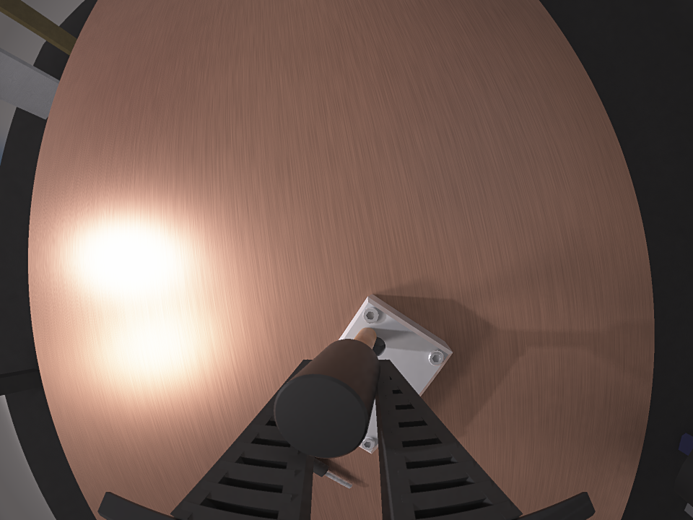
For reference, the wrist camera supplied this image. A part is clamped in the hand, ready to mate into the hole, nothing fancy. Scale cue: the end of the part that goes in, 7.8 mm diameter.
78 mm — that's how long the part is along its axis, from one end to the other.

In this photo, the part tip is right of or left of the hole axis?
Left

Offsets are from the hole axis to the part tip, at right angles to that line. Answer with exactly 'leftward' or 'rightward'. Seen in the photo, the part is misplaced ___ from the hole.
leftward

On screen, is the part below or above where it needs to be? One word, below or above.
above

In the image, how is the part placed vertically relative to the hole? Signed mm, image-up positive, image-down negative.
+4 mm

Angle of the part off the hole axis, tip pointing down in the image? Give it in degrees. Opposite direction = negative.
0
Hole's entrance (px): (375, 346)
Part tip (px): (367, 336)
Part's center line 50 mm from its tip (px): (347, 372)
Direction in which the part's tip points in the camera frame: [0.17, 0.06, 0.98]
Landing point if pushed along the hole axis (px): (367, 336)
